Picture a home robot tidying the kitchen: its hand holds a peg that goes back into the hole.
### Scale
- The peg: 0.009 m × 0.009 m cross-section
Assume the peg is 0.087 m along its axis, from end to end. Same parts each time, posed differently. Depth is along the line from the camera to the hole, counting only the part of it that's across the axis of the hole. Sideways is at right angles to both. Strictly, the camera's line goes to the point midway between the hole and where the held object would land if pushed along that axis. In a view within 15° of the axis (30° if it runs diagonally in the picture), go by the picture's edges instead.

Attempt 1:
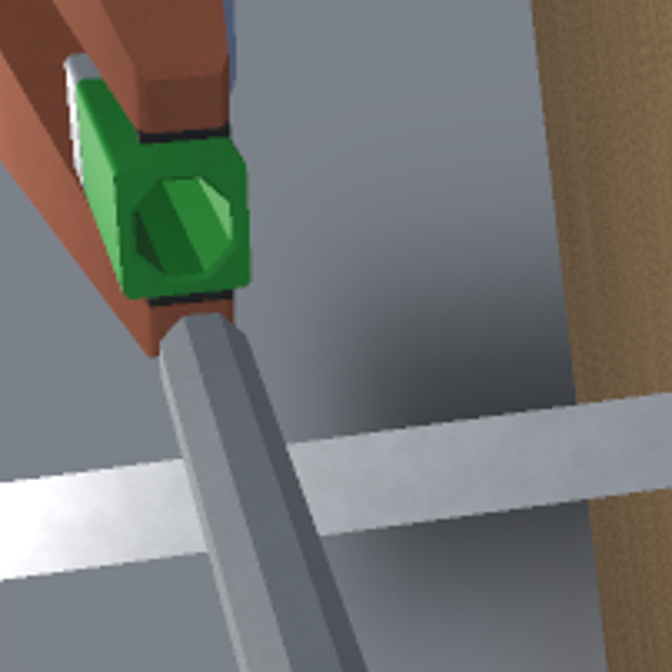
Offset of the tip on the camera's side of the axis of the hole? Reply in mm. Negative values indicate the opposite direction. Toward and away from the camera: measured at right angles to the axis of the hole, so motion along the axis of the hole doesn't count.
-10.0

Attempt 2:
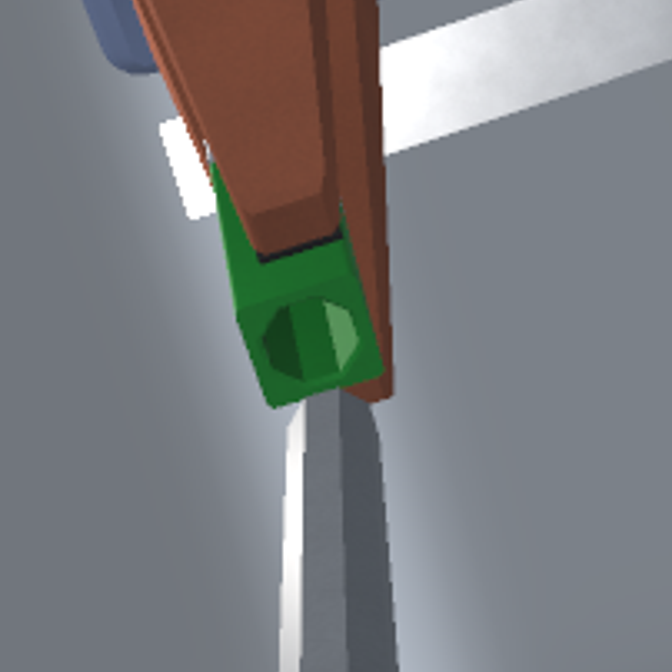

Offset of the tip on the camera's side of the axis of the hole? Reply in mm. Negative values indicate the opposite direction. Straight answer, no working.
-2.5

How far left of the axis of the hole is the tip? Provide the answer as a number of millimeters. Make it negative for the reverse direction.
-0.4
